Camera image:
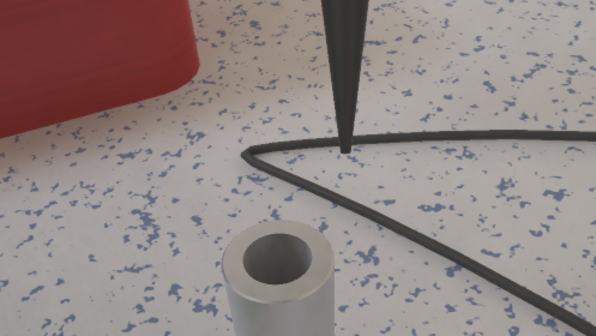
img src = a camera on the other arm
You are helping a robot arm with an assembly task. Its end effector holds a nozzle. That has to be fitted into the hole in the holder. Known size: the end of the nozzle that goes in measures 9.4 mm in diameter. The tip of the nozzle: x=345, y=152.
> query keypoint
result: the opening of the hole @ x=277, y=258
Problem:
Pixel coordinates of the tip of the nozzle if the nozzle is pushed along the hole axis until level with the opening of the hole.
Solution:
x=345, y=194
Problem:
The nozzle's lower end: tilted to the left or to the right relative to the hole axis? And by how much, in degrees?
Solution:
1° left
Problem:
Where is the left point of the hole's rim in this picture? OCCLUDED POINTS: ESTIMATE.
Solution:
x=242, y=259
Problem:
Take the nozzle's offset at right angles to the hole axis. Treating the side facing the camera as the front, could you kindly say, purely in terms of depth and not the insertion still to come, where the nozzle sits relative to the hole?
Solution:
Behind it
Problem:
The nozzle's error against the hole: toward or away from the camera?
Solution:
Away
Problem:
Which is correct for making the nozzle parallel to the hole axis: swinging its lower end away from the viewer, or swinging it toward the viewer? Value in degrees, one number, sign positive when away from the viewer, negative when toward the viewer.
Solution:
26
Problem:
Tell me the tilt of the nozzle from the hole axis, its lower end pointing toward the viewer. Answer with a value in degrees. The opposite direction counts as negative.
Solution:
26
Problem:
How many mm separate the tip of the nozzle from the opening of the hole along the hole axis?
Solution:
9.9 mm
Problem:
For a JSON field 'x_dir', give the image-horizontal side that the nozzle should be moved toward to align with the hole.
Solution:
left
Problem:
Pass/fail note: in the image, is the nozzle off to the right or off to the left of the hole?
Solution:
Off to the right
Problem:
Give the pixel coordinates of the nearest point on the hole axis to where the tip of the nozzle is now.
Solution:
x=273, y=217
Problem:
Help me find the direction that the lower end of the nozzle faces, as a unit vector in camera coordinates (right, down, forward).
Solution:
[0.06, 0.89, 0.45]
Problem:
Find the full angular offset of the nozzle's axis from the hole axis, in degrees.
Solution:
26
